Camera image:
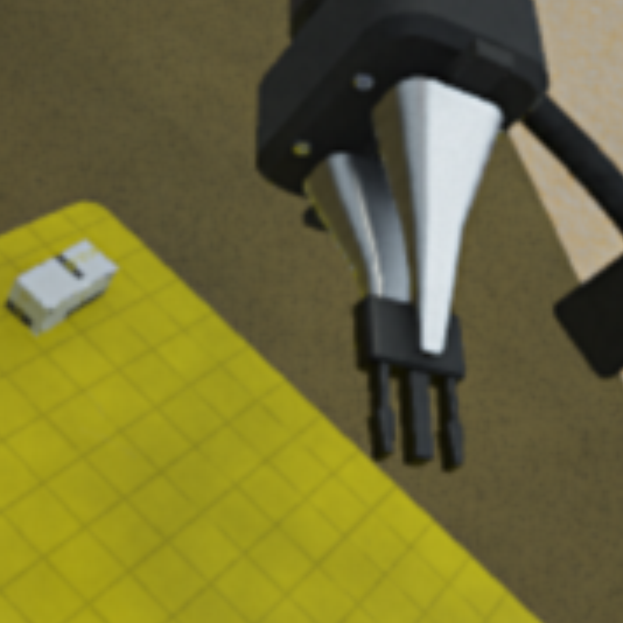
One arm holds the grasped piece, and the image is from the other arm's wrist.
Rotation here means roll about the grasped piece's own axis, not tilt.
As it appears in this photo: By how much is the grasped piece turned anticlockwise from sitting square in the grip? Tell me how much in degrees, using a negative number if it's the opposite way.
1
